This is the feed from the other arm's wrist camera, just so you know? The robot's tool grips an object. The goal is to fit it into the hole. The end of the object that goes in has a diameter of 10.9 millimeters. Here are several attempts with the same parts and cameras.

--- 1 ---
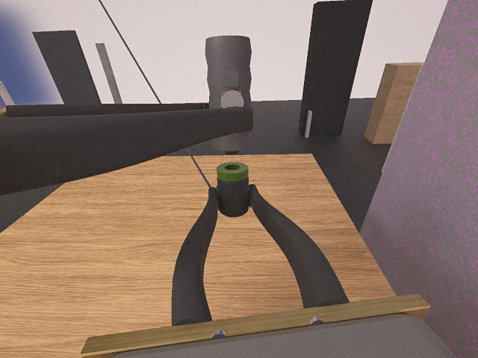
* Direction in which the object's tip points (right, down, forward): [0.02, 0.90, 0.44]

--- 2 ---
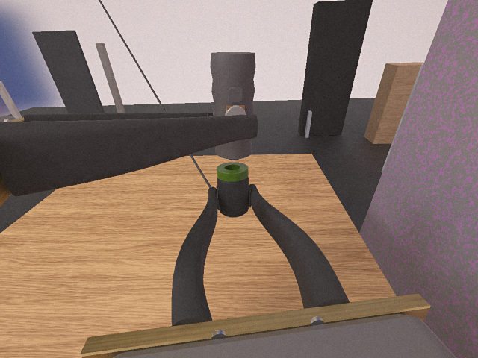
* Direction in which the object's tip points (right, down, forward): [0.00, 0.83, 0.55]

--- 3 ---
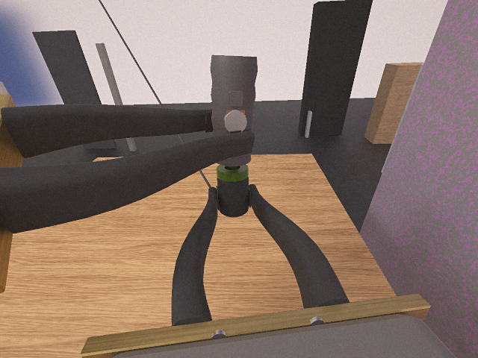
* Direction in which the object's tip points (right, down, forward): [-0.04, 0.86, 0.52]

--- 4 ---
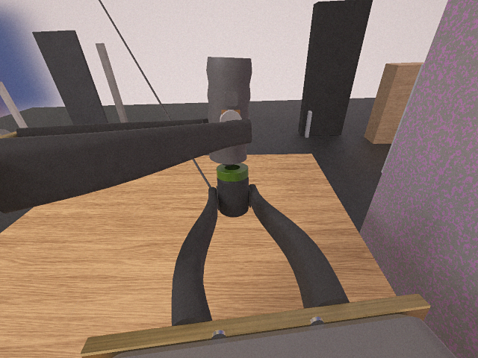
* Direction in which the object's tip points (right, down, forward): [-0.03, 0.86, 0.52]

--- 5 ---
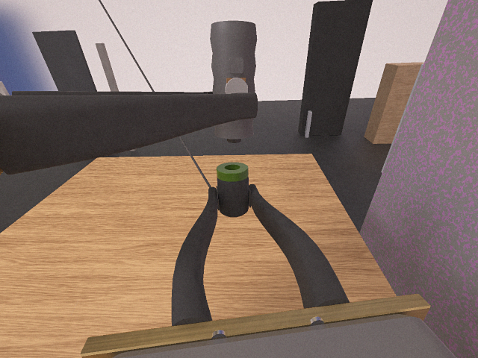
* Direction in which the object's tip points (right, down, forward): [0.00, 0.88, 0.47]

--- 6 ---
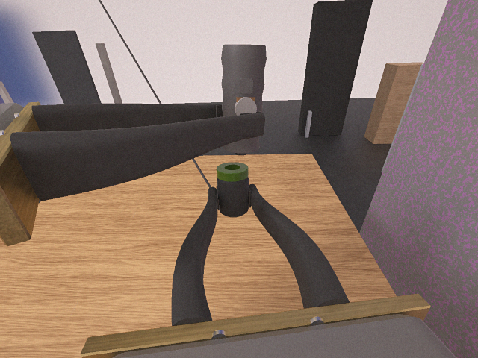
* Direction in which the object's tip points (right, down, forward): [-0.02, 0.86, 0.50]

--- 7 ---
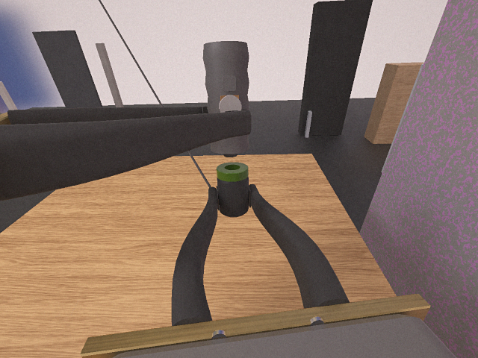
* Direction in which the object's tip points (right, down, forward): [0.03, 0.90, 0.44]

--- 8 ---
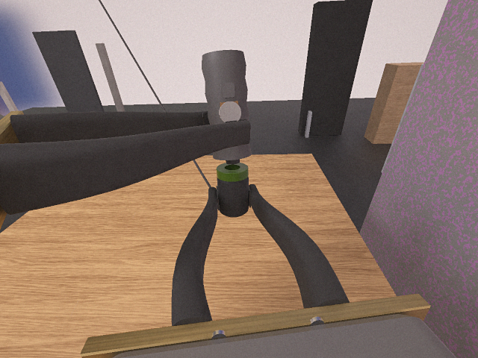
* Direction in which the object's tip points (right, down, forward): [0.09, 0.93, 0.36]
